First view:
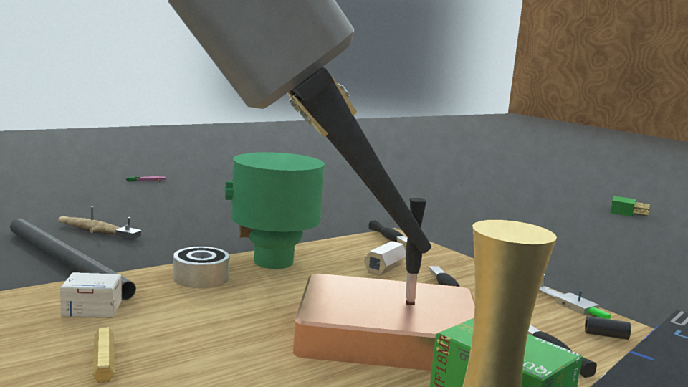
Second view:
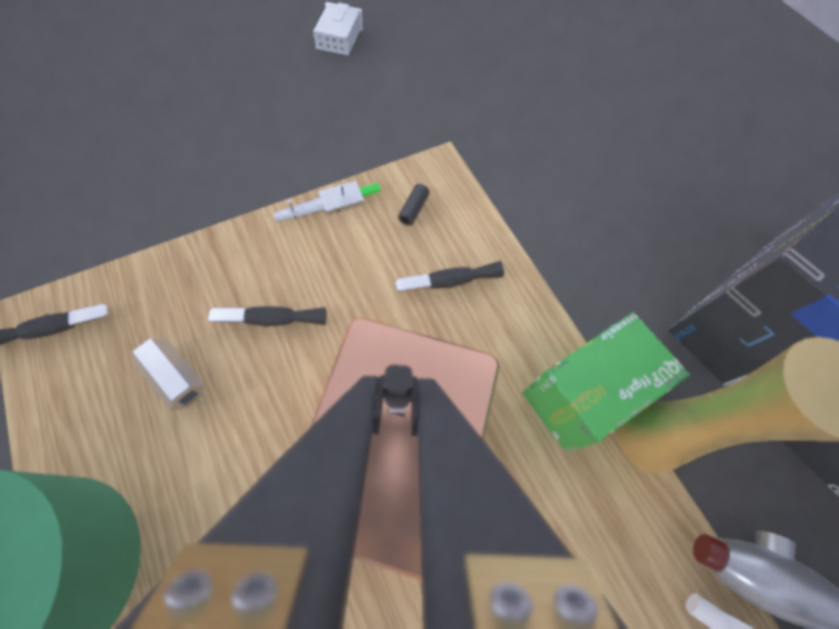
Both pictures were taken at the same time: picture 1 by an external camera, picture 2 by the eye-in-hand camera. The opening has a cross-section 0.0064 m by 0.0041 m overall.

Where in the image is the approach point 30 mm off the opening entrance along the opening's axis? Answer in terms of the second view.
[397, 388]
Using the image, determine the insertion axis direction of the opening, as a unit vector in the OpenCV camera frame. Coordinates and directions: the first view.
[-0.08, 0.97, 0.23]
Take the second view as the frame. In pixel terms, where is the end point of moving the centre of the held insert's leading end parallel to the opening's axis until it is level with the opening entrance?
[397, 408]
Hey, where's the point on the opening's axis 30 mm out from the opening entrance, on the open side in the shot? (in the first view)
[417, 239]
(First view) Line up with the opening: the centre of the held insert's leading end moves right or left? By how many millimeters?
0 mm
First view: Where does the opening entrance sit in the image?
[410, 302]
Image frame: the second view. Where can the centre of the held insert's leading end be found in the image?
[397, 408]
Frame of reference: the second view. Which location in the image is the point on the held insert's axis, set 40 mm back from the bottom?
[398, 383]
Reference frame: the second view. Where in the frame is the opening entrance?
[397, 408]
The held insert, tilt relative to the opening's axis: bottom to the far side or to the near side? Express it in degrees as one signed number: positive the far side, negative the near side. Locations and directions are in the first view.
1
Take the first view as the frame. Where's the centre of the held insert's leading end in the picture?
[410, 301]
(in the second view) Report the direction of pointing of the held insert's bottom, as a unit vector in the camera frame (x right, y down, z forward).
[-0.04, 0.37, 0.93]
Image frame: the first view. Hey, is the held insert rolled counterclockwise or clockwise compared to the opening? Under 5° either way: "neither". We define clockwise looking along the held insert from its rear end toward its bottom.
counterclockwise
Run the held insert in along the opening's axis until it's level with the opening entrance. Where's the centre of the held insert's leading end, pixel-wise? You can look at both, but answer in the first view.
[410, 302]
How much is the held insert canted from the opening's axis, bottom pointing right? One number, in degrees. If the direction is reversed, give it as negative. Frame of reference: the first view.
2
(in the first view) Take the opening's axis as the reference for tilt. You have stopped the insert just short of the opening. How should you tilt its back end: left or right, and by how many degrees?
Right, 2°
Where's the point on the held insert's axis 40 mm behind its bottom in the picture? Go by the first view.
[416, 215]
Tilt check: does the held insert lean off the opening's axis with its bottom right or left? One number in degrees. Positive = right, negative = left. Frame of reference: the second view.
0
